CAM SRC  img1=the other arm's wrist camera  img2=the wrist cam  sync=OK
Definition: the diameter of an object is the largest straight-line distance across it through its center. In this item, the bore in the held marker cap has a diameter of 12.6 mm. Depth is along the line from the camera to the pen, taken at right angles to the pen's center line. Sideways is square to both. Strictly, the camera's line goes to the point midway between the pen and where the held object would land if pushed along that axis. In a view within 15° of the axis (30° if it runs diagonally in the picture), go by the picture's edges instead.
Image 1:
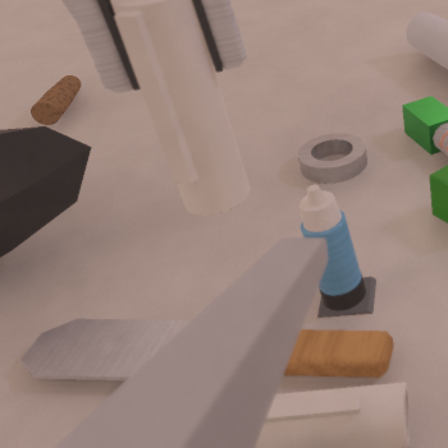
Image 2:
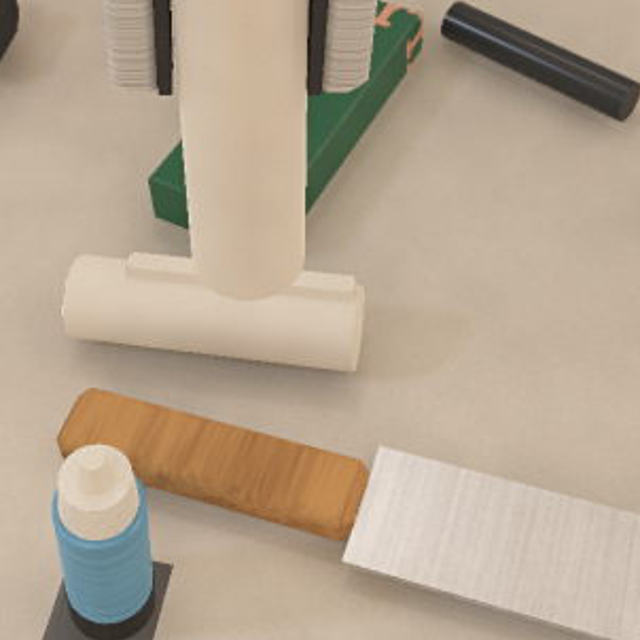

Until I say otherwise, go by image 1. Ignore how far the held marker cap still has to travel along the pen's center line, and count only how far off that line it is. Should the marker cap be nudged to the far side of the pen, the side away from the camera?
Yes
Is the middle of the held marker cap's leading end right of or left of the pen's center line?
left
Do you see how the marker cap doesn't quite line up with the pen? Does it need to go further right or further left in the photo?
It needs to go further right.
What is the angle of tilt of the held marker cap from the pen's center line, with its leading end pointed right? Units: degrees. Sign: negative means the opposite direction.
-2
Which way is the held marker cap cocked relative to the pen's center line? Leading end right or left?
left
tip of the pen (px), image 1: (313,188)
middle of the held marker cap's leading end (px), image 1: (218,197)
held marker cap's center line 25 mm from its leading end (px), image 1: (190,114)
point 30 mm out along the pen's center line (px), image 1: (287,102)
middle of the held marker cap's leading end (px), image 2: (248,257)
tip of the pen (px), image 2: (92,458)
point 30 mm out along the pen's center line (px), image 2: (75,332)
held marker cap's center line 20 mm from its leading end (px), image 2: (245,161)
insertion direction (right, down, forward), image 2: [-0.03, 0.71, 0.70]
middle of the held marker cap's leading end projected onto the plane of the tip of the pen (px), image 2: (246,332)
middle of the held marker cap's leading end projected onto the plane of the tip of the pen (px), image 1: (238,250)
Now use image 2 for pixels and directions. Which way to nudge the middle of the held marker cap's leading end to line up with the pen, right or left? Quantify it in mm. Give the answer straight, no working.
23.7 mm left
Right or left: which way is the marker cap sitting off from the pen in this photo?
right
